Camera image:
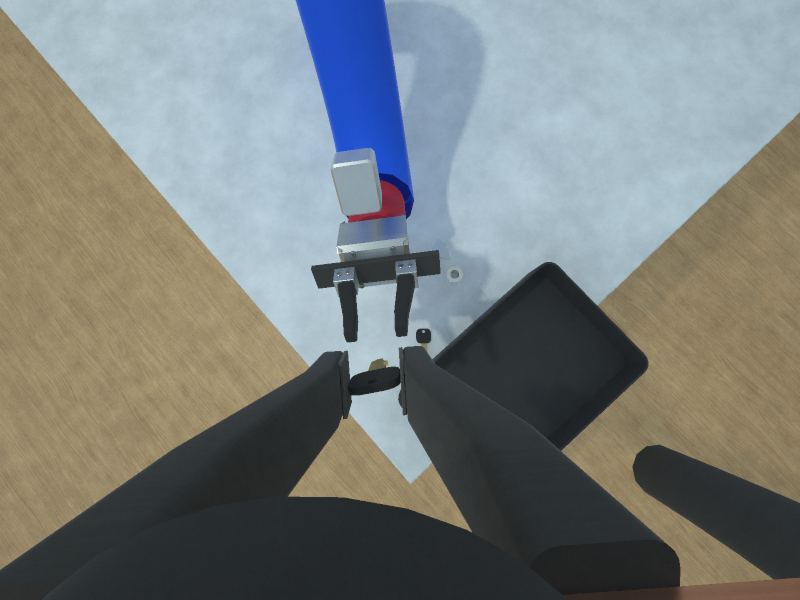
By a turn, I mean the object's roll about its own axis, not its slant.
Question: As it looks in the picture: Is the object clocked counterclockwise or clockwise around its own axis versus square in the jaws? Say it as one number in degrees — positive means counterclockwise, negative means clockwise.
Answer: 8
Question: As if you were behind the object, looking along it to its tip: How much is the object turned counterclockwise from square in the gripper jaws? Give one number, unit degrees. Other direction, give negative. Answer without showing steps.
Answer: 8
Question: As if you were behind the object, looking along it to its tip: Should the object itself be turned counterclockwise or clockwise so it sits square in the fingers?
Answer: clockwise
